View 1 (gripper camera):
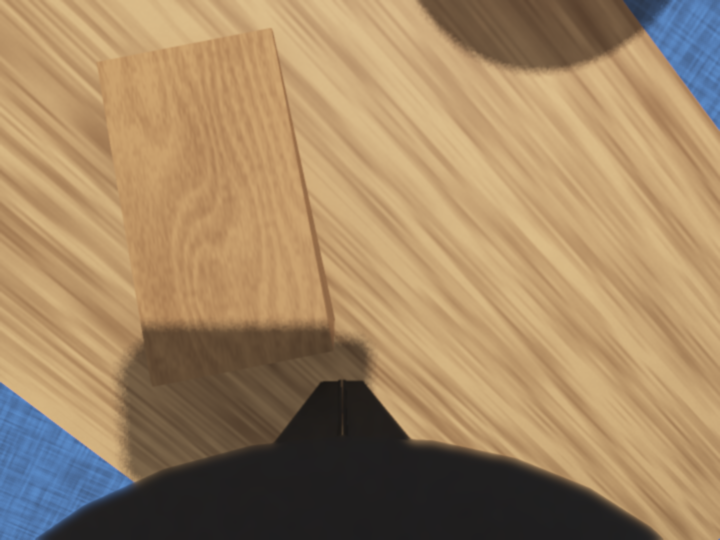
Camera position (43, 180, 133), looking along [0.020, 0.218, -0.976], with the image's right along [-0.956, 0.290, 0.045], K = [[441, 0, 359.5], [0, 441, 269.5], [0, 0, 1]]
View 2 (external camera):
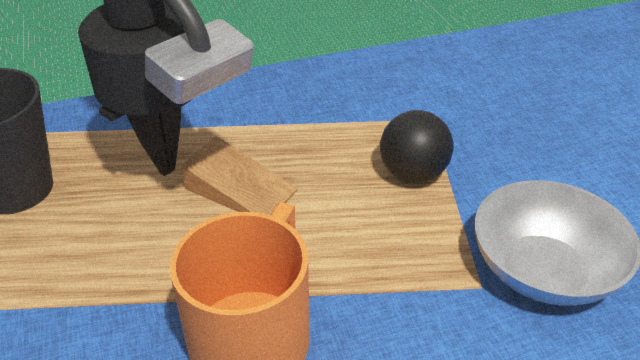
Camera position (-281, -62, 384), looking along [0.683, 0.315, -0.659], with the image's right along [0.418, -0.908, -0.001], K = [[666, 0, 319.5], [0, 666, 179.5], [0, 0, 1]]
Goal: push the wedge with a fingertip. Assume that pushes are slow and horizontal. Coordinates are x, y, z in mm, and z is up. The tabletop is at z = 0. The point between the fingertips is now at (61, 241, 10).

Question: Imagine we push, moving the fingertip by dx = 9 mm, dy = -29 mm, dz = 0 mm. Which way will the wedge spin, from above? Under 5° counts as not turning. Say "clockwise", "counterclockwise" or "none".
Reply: none

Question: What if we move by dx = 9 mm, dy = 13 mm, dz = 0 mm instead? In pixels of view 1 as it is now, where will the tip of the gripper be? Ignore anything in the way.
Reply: (327, 431)
